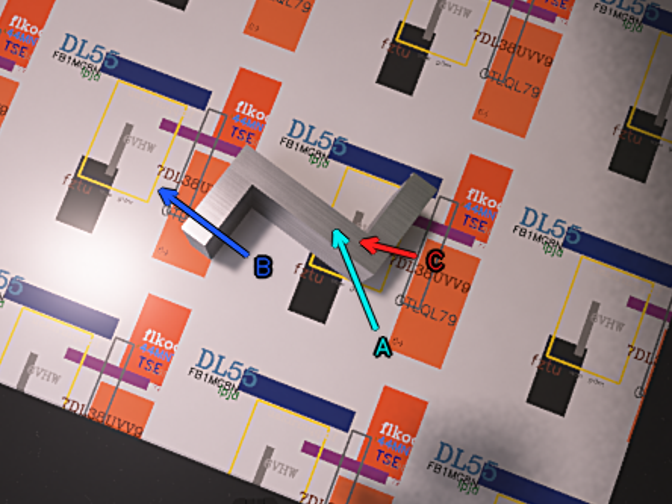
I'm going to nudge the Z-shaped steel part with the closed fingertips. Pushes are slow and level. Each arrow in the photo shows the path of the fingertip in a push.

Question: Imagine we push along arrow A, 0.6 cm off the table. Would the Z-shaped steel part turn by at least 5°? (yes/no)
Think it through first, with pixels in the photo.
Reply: The push goes from (375, 328) to (336, 232).
In the photo, it goes mostly up.
The center of mass is at (305, 219). Projected to the push's height, it's at (302, 225).
The push's line passes right of the center of mass.
Pushing up, right of the center of mass, turns it counterclockwise.
Answer: yes
